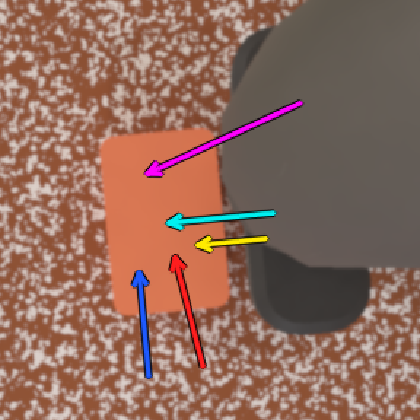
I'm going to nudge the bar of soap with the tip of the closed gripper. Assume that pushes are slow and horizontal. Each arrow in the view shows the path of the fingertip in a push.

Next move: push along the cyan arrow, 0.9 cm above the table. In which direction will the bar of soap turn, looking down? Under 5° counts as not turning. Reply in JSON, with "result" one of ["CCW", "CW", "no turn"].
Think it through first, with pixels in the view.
The push goes from (273, 213) to (169, 222).
In the view, it goes mostly left.
The center of mass is at (165, 223).
The push's line passes through the center of mass.
Pushing left, through the center of mass, slides it with almost no turn.
Answer: {"result": "no turn"}
